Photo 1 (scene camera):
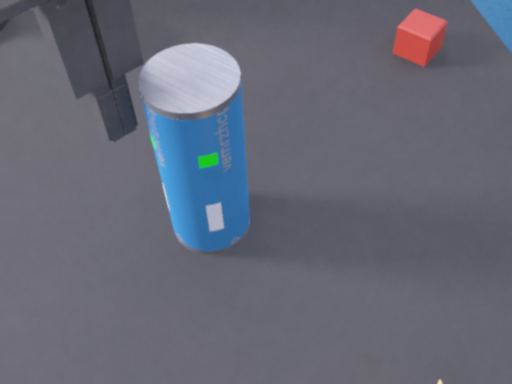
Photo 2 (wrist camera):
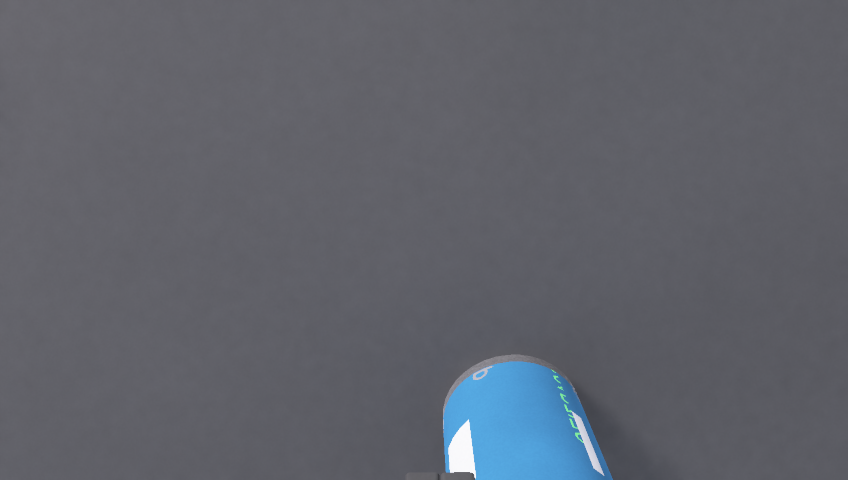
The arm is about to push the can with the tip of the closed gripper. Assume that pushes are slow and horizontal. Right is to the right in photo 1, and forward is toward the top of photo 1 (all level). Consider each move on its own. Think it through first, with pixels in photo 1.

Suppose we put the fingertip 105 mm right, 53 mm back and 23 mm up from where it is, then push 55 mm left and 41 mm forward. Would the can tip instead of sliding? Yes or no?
Center of mass: (202, 159)
Path: (300, 170) to (197, 114)
The push is 108 mm up, and the edge of the base is 26 mm past the center of mass.
Tipping takes table friction over about 0.2, and most tables have more.
Answer: Yes

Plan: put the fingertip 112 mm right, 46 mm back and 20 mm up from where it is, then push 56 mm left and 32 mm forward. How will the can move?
Center of mass: (202, 159)
Path: (312, 164) to (208, 121)
The push is 104 mm up, and the edge of the base is 26 mm past the center of mass.
Tipping takes table friction over about 0.2, and most tables have more.
Answer: It starts to tip over.
